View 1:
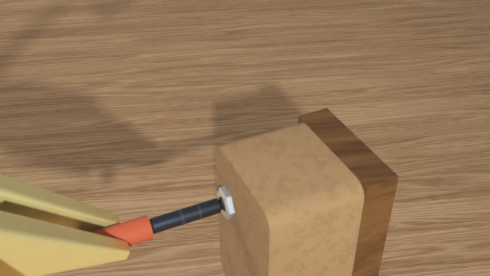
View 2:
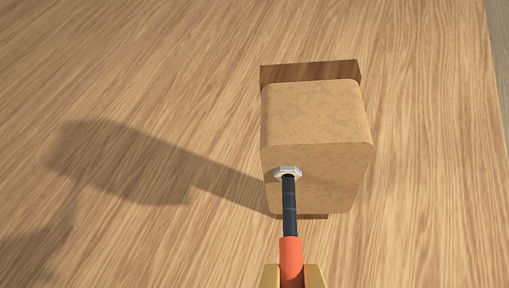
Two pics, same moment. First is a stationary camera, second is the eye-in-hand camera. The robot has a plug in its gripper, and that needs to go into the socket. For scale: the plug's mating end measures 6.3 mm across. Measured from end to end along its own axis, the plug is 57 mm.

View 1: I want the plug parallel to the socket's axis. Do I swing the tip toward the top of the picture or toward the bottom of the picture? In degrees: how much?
0°
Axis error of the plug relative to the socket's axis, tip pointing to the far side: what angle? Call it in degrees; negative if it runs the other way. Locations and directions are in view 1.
0
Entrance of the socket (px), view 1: (222, 203)
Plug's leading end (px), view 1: (220, 204)
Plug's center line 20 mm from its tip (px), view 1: (173, 219)
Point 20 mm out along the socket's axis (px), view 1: (176, 218)
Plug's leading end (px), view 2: (288, 178)
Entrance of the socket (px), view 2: (287, 176)
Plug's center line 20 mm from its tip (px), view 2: (289, 217)
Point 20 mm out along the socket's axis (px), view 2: (289, 215)
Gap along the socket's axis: 0.10 cm
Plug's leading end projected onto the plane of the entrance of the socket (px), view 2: (288, 176)
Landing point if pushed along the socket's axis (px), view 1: (222, 204)
